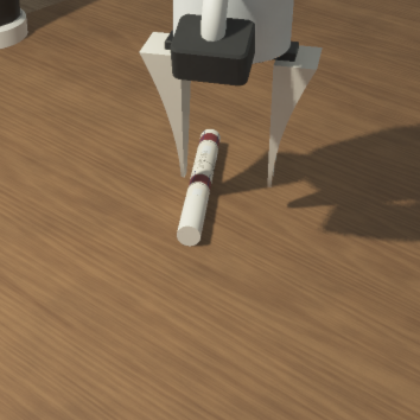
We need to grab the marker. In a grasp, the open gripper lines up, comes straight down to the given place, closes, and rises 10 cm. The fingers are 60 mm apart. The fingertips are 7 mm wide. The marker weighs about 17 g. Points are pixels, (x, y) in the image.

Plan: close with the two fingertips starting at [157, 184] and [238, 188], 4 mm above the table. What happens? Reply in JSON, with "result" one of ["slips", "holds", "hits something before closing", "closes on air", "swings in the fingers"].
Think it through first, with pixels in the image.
Way in: clear.
The fingers overlap it by 12 mm from their tips.
Width at the pads: 15 mm
Once gripped, the pads press on it head-on.
Weight: about 17 g
Center of mass: [200, 182], 1 mm horizontally from the middle of where it's gripped
The pads can hold that.
Answer: {"result": "holds"}
